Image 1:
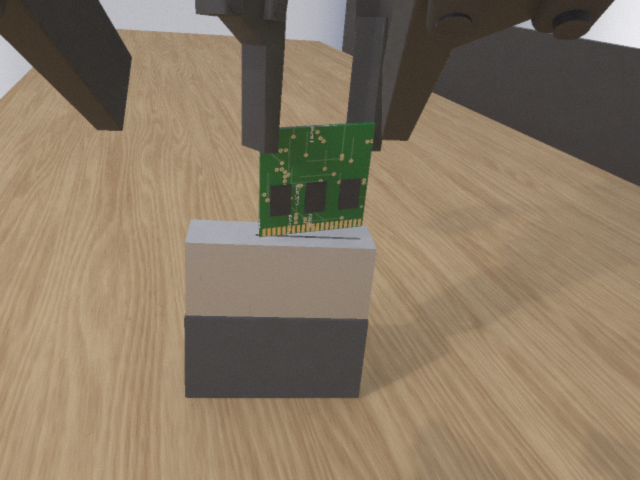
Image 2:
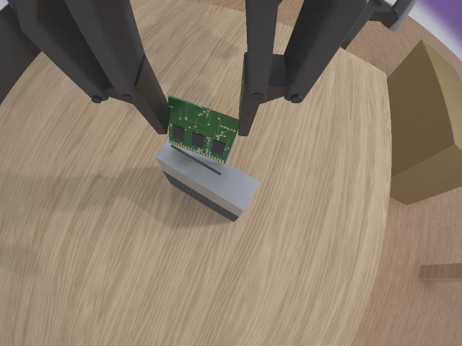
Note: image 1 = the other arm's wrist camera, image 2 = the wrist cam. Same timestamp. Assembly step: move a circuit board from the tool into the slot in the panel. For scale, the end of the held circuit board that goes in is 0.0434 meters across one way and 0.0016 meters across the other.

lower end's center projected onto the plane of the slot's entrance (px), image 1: x=310, y=240
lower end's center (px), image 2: x=197, y=152
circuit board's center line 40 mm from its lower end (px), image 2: x=202, y=115
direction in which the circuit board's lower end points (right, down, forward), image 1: [-0.07, 0.82, 0.57]
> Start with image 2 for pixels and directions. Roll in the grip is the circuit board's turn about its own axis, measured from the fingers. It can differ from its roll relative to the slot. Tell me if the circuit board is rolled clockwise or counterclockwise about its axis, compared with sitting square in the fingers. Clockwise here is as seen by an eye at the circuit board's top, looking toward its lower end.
clockwise
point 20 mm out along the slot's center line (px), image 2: x=193, y=147
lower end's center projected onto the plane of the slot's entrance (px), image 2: x=197, y=154
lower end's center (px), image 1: x=311, y=230
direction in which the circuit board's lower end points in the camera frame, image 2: [-0.20, 0.46, 0.87]
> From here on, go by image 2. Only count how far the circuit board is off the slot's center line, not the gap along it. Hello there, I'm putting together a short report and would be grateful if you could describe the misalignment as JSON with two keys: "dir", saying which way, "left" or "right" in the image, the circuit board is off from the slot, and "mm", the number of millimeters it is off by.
{"dir": "right", "mm": 2.3}
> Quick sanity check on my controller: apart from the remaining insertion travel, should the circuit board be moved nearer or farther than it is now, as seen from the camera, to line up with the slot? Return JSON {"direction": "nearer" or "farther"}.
{"direction": "nearer"}
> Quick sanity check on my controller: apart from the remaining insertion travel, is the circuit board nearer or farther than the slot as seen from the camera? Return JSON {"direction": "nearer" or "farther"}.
{"direction": "farther"}
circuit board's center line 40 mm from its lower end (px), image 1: x=317, y=141
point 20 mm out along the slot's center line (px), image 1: x=312, y=191
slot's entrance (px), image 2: x=195, y=159
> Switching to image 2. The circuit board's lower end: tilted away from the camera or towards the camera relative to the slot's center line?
towards
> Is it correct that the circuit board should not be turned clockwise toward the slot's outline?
No
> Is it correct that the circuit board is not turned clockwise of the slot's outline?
Yes
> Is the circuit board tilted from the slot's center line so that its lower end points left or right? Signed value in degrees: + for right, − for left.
-9
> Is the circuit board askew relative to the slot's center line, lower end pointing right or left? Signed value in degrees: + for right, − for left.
-9
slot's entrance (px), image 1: x=308, y=236
